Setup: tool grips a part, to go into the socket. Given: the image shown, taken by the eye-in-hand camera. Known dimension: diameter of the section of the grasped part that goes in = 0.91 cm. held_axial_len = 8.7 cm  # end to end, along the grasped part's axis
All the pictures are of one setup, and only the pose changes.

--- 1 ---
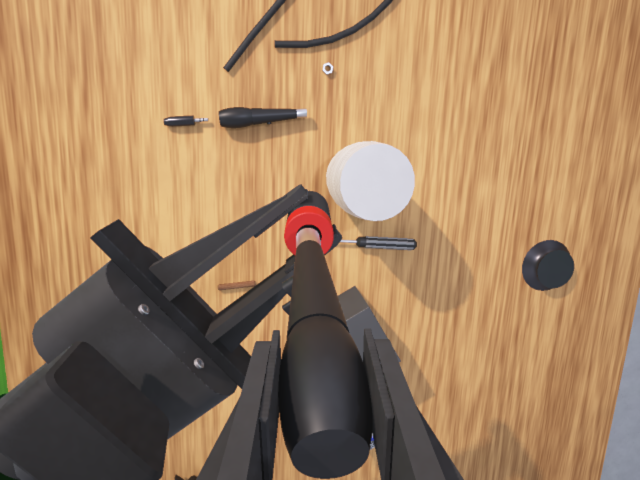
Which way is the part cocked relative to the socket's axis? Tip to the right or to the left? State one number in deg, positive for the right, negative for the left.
-3
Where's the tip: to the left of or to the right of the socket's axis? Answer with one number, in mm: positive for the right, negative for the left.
-0.4
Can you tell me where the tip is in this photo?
[307, 238]
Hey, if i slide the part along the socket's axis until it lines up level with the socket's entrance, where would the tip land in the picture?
[307, 231]
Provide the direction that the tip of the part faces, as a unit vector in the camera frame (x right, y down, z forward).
[-0.08, -0.48, 0.87]
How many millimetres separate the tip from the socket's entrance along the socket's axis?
9.2 mm

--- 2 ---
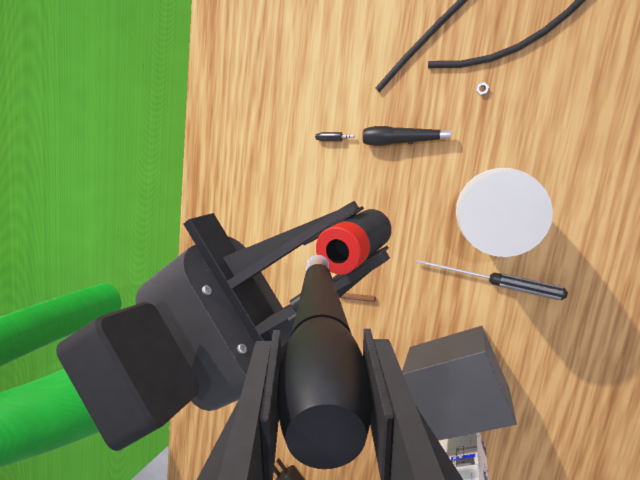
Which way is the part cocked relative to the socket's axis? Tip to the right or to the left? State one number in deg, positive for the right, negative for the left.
-27
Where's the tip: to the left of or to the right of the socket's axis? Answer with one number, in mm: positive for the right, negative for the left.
-3.7
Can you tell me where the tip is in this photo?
[317, 265]
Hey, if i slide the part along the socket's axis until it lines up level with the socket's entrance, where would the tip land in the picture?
[328, 258]
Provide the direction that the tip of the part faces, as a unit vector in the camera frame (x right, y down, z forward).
[-0.02, -0.31, 0.95]
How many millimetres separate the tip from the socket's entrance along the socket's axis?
10.7 mm

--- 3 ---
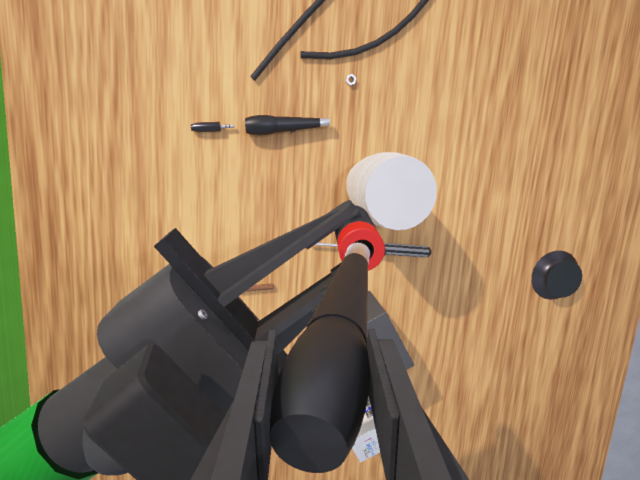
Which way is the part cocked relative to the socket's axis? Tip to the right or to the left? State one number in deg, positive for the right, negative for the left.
14
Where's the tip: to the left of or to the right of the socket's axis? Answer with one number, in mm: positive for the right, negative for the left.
-1.8
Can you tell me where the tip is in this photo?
[358, 253]
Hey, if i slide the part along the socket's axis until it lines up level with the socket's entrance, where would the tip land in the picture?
[353, 237]
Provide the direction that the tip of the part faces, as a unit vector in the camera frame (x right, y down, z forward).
[0.19, -0.39, 0.90]
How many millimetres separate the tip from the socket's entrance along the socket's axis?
19.2 mm

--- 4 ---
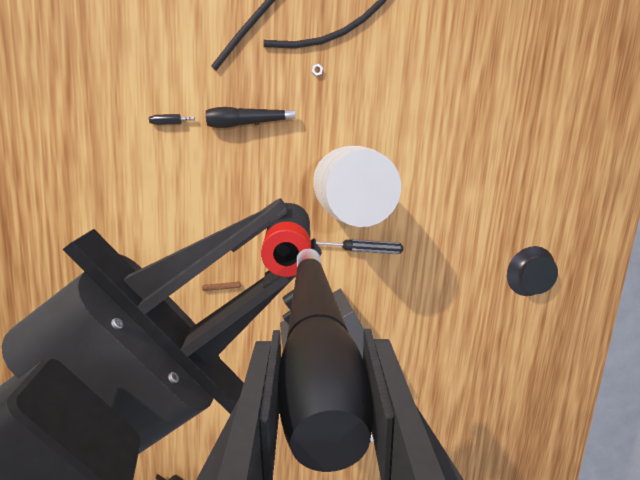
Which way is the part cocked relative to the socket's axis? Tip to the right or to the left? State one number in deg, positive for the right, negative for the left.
-2
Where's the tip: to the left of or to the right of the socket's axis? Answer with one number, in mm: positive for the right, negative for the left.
8.7
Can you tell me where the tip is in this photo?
[308, 259]
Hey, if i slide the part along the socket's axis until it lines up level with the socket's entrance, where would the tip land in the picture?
[308, 255]
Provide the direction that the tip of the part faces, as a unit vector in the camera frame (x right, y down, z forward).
[-0.07, -0.35, 0.93]
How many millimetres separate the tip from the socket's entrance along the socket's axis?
4.4 mm

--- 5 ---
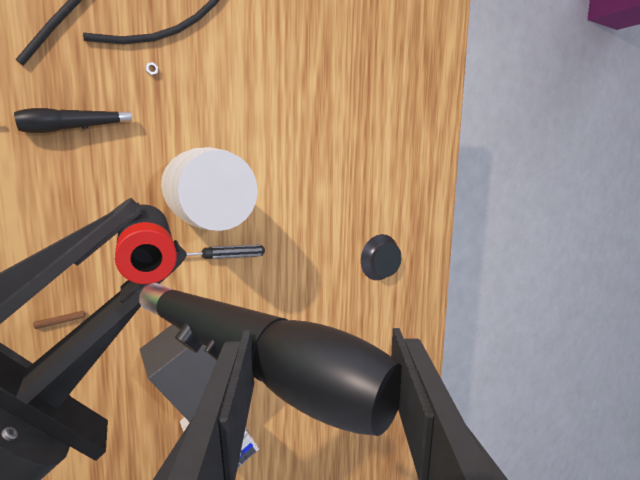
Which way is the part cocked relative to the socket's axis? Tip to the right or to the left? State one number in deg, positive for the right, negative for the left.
-30
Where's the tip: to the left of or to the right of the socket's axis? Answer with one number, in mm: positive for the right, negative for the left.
0.5
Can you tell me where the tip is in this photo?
[151, 296]
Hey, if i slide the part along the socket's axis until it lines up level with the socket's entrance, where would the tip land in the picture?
[150, 283]
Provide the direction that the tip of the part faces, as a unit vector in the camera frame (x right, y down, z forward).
[-0.80, -0.17, 0.57]
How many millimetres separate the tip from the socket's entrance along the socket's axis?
11.2 mm

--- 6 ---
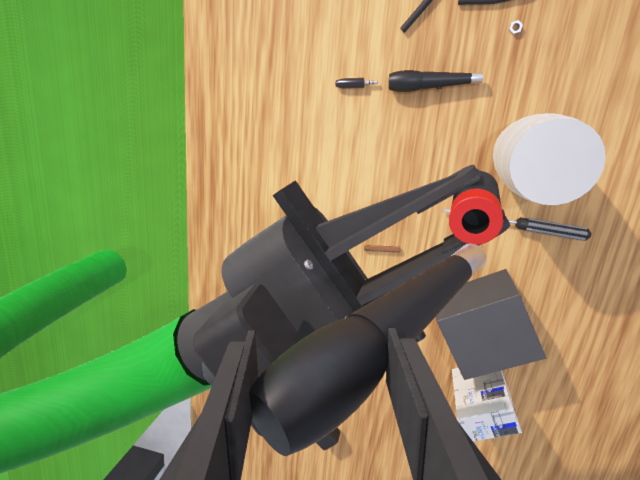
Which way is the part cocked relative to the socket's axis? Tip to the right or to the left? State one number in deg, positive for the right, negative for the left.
27
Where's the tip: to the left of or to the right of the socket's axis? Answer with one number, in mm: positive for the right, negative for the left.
-0.1
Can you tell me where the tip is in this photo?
[474, 255]
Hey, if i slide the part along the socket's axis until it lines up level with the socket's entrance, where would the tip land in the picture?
[474, 226]
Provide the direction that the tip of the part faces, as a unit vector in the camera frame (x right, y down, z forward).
[0.72, -0.38, 0.58]
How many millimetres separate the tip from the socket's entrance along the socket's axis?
27.7 mm

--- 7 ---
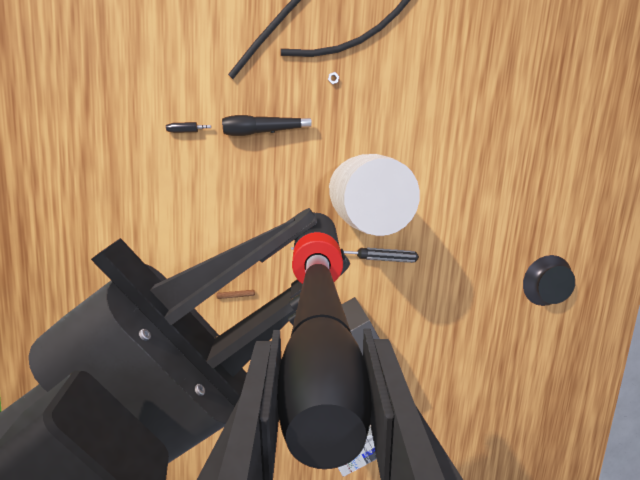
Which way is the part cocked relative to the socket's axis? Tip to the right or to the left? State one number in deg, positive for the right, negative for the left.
0
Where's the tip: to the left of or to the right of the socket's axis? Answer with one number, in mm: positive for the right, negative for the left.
0.0
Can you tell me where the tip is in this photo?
[317, 265]
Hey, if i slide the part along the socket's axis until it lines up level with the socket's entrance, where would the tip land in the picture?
[317, 265]
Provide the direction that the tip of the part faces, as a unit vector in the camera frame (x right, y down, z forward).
[-0.02, -0.31, 0.95]
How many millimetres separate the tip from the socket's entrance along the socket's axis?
0.2 mm

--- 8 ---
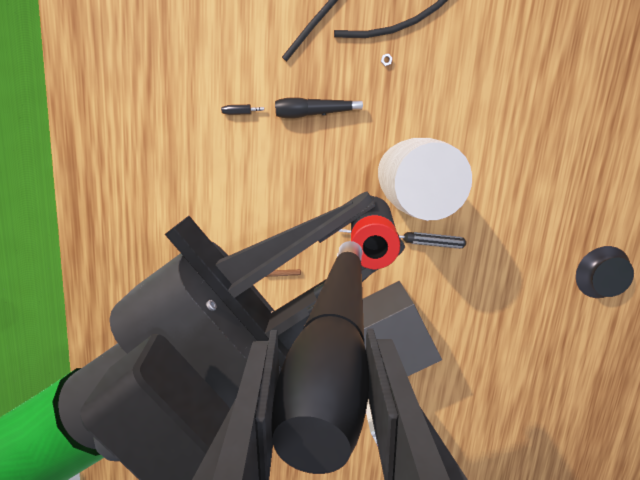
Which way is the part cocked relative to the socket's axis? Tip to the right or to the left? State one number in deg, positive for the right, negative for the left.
5
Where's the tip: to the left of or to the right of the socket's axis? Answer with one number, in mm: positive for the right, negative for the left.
-9.7
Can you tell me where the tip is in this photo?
[350, 251]
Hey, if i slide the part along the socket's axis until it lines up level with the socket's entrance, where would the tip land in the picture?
[350, 242]
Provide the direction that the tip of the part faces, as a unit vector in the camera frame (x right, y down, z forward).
[0.15, -0.40, 0.91]
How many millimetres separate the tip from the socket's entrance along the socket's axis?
9.8 mm
